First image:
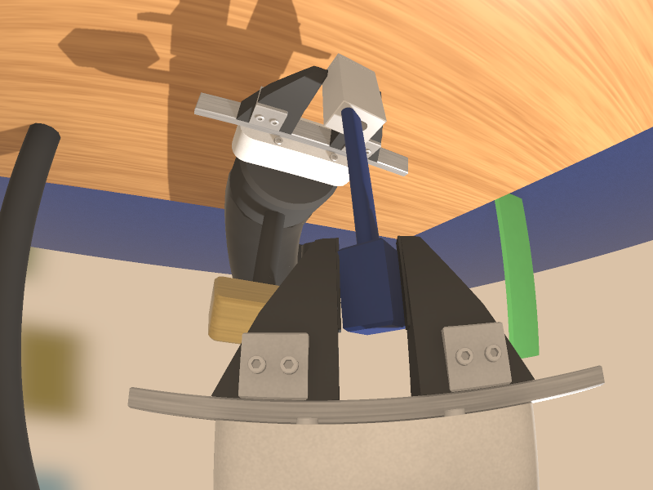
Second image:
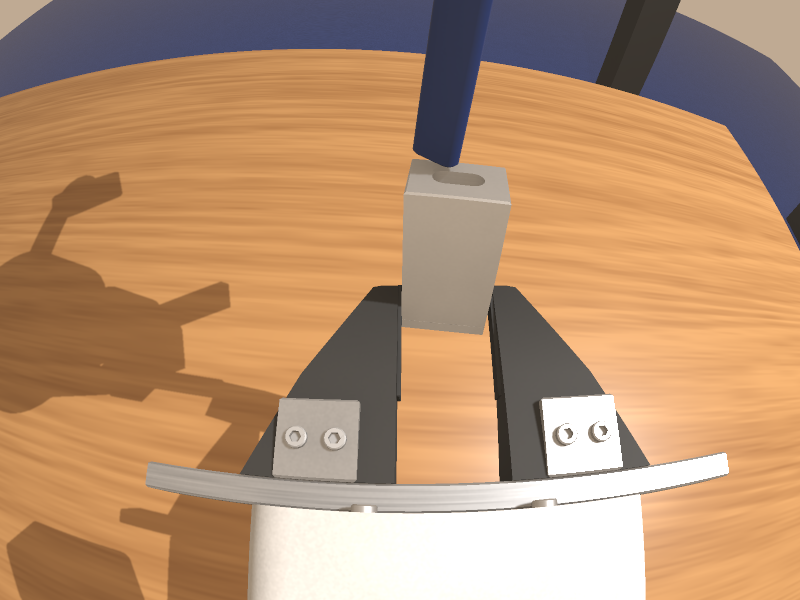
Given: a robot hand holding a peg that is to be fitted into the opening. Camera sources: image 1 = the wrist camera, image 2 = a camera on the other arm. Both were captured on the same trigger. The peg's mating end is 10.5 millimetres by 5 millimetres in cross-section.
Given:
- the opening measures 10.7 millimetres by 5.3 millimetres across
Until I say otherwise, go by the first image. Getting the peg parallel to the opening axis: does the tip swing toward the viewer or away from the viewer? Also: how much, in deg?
away, 8°
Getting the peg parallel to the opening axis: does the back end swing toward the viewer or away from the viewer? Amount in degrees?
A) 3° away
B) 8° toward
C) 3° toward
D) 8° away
B
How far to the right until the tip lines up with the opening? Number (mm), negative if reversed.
+1.3
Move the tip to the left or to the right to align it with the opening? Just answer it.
right
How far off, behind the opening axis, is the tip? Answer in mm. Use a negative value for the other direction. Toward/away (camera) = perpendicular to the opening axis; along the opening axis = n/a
-6.5
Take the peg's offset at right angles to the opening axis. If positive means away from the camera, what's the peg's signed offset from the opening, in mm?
-6.5 mm
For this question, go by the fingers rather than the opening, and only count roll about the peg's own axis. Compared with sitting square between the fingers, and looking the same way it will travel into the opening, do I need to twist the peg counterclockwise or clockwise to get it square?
clockwise
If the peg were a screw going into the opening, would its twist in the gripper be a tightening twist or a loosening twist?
It would be a loosening twist of 28 degrees.
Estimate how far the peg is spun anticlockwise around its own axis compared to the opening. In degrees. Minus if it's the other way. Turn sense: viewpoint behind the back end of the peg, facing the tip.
-29
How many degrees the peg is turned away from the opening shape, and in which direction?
29° clockwise
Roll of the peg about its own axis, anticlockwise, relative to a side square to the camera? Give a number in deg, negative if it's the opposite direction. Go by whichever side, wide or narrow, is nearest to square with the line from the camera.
+22
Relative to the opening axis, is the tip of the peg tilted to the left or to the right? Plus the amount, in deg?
left, 1°
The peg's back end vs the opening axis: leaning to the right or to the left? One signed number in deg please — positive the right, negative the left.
+1
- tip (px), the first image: [350, 115]
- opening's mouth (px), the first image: [355, 123]
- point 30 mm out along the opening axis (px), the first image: [362, 179]
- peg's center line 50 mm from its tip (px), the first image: [367, 234]
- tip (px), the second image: [435, 156]
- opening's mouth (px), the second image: [458, 178]
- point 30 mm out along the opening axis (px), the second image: [472, 31]
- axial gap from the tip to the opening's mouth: 2.4 mm
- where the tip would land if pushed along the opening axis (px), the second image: [434, 166]
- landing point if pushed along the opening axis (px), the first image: [350, 111]
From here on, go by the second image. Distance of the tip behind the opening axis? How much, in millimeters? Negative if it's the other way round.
+4.2
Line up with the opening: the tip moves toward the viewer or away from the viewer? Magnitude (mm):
toward, 4.2 mm
